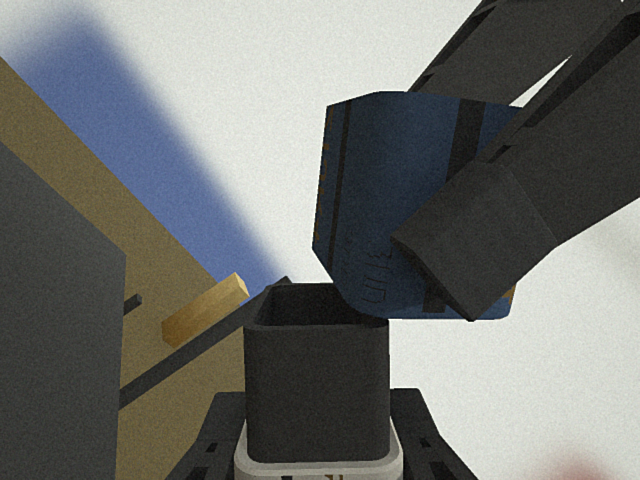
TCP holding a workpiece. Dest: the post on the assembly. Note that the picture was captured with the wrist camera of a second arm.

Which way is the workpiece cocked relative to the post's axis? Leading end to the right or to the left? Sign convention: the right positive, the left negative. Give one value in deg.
-8
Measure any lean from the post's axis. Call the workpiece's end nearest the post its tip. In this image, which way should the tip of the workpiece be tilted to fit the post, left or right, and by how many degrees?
Right, 8 degrees
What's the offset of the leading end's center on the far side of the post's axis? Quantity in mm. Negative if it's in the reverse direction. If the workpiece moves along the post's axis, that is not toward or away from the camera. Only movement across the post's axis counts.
4
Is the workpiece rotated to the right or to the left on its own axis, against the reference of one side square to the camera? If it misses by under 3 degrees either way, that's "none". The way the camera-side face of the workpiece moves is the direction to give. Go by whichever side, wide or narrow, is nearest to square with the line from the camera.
Right
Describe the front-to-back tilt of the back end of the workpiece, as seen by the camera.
Leaning toward the camera
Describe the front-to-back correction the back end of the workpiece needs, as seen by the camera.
Leaning away from the camera
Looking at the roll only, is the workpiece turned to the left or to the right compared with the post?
Right
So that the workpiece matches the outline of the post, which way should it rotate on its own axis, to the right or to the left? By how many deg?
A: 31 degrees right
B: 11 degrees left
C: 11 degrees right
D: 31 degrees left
B
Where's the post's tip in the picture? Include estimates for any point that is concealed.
(316,300)
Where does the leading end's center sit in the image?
(394,274)
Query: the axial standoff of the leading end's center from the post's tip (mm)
5 mm
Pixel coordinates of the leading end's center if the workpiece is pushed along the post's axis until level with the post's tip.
(394,296)
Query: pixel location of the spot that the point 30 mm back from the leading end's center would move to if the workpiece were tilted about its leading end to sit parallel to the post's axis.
(394,130)
